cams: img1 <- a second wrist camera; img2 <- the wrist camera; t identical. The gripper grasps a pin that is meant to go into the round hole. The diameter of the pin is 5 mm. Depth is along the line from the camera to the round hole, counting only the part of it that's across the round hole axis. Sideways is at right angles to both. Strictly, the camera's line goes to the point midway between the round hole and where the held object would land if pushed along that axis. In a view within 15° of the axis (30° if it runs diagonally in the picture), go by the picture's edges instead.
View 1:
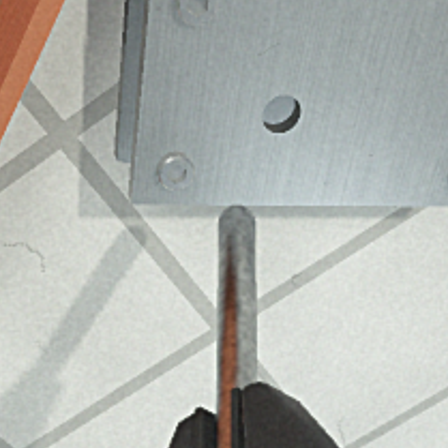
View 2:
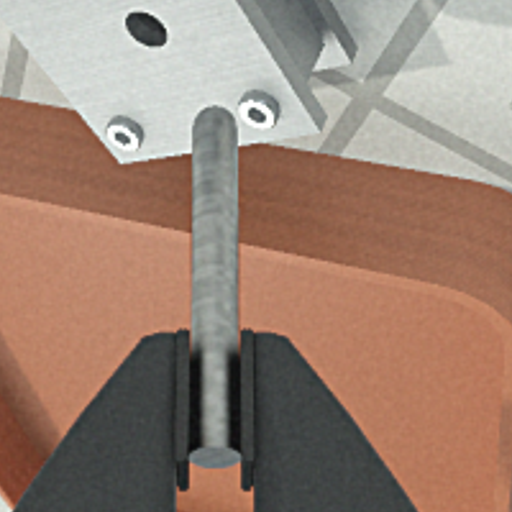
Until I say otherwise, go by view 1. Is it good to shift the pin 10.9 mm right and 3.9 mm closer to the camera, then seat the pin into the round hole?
No. Swing the pin's tail end 19.6 degrees right and 8.9 degrees closer to the camera, pivoting on its tip. Then make that move, and push it straight in.

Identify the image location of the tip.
(236, 209)

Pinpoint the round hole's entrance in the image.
(281, 114)

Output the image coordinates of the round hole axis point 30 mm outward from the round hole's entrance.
(355, 240)

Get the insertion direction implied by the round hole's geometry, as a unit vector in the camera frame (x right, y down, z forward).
[-0.25, -0.72, 0.65]

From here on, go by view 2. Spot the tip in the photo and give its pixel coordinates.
(215, 111)

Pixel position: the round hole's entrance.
(146, 29)

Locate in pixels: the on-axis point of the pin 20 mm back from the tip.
(215, 261)

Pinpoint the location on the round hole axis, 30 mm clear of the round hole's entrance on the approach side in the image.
(35, 230)

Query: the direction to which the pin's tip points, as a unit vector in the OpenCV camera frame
[0.00, -0.90, 0.44]

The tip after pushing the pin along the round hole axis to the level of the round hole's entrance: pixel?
(240, 60)

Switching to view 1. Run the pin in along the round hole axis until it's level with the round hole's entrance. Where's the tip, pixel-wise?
(222, 178)

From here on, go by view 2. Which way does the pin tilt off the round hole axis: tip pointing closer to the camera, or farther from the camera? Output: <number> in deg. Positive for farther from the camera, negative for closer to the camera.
8.5

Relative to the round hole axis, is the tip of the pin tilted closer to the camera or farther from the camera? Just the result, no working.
Farther
